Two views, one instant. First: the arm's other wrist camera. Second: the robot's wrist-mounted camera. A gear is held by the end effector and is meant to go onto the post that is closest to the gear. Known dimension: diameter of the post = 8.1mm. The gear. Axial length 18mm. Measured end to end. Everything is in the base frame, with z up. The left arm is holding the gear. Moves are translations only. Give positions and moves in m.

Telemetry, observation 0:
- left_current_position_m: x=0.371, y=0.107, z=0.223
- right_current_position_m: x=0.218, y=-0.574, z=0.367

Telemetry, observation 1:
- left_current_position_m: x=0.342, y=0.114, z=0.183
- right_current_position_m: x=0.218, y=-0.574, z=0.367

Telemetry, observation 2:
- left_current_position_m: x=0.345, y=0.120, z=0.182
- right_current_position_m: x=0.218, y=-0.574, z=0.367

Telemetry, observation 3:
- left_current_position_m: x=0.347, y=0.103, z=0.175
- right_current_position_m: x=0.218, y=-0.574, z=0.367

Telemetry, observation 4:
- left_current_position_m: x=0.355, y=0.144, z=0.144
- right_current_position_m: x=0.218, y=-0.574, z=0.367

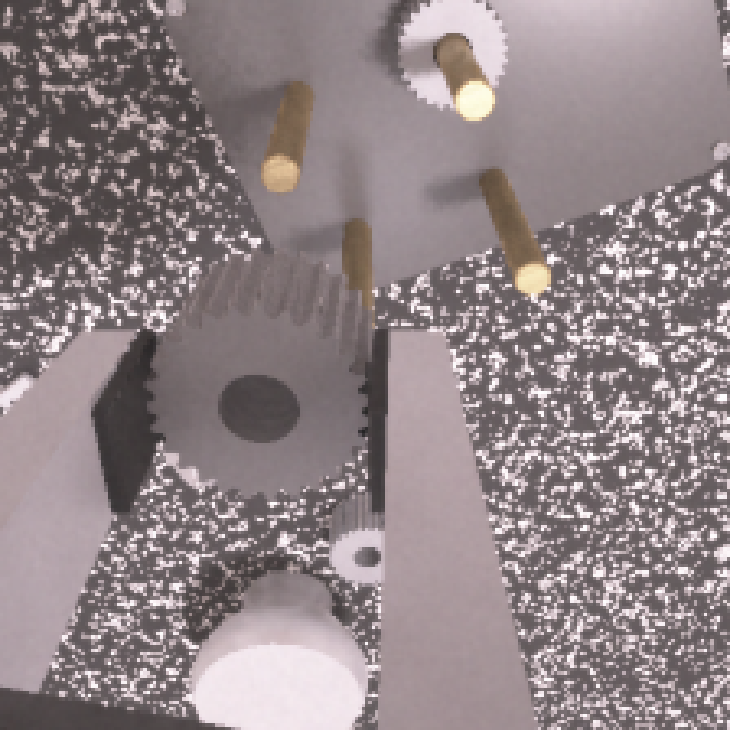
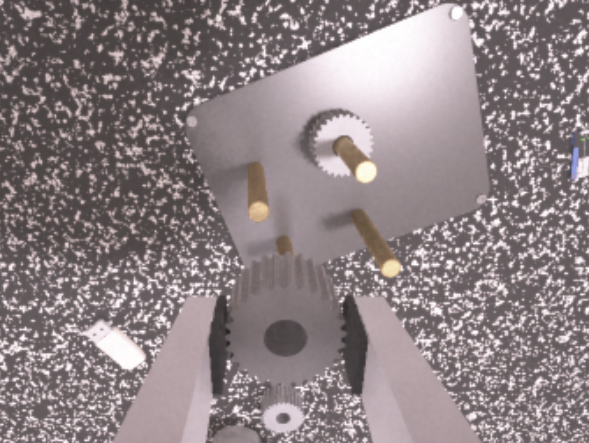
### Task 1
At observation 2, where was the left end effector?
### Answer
x=0.345, y=0.120, z=0.182

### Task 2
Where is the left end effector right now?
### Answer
x=0.355, y=0.144, z=0.144

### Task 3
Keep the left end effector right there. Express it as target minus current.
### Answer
x=0.000, y=0.000, z=0.000
